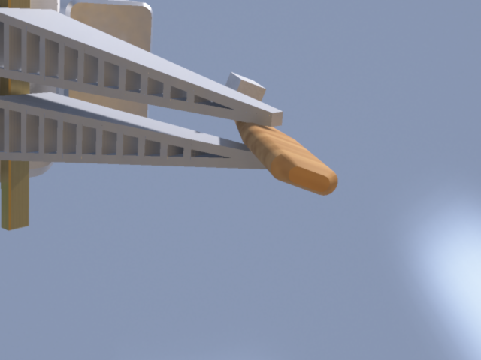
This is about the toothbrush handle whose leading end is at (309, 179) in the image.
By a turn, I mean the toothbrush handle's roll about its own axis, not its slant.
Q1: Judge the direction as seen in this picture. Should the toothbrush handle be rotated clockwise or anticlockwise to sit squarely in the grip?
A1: anticlockwise
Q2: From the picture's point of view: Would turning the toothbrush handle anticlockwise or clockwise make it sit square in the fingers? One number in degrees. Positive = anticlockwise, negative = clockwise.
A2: +18
